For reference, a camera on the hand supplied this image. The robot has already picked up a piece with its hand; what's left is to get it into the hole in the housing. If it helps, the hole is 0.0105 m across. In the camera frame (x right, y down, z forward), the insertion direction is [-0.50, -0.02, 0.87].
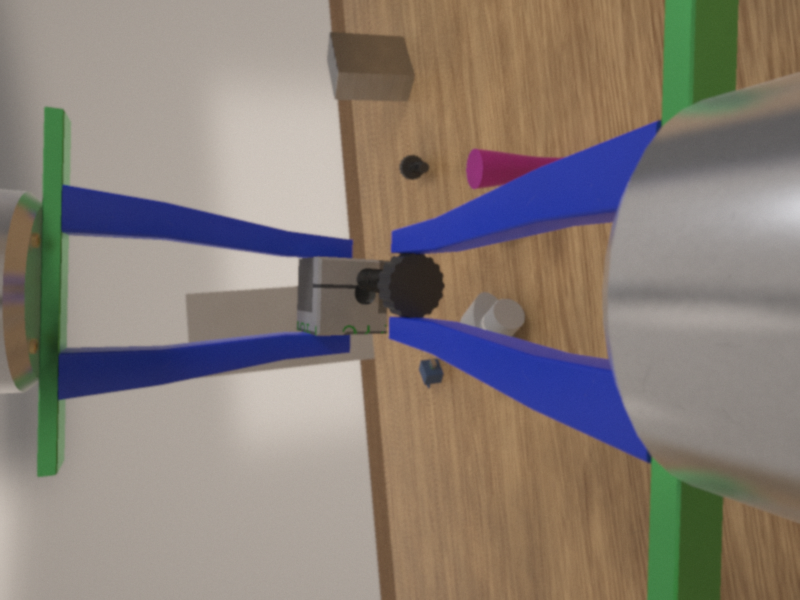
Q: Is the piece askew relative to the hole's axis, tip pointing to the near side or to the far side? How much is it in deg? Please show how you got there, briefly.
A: If it were straight, the piece would be seen about 26° from end-on
It's seen about 27° from end-on
Its rear end leans 27 - 26 = 1° to the far side, so its tip points to the near side
Final answer: Near side, 1 degree
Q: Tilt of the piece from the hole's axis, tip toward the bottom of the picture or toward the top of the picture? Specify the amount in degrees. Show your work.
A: Tip at [366, 279]
30 mm back along its center line: [401, 284]
If it were straight, that would be at [401, 279]
The difference has a component of 4.6 px toward the bottom of the picture
At about 2.63 px/mm, that's 4.6 / 2.63 = 1.7 mm
Its rear end leans asin(1.7 / 30) = 3° that way, so its tip points toward the top of the picture
Final answer: Up, 3 degrees
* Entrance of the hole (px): [365, 293]
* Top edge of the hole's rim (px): [365, 281]
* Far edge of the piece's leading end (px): [376, 279]
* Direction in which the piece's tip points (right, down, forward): [-0.50, -0.08, 0.86]
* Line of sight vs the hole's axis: 26 degrees
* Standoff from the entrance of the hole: 0.4 mm
